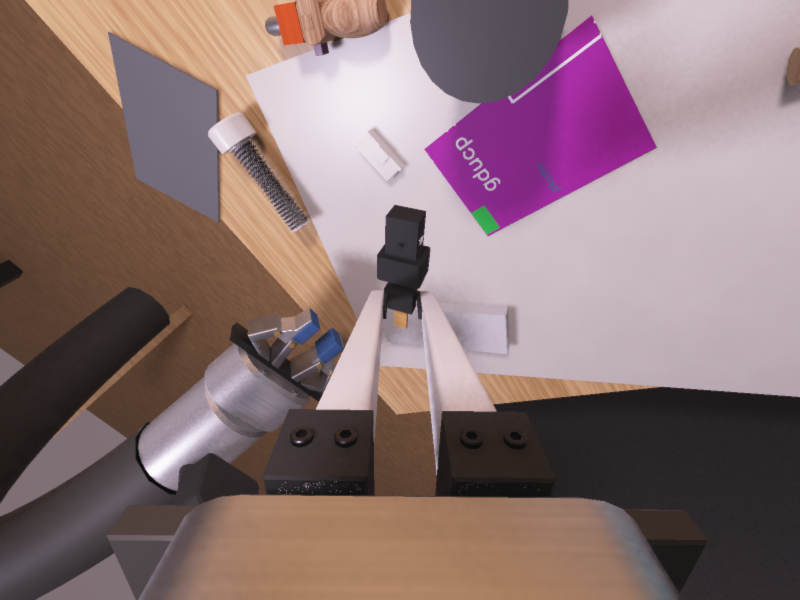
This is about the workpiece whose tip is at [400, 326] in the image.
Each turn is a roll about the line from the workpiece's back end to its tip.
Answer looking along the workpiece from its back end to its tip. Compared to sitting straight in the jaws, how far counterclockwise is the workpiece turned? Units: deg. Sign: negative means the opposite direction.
-19
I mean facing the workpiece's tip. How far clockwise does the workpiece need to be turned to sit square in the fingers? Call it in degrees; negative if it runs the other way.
19
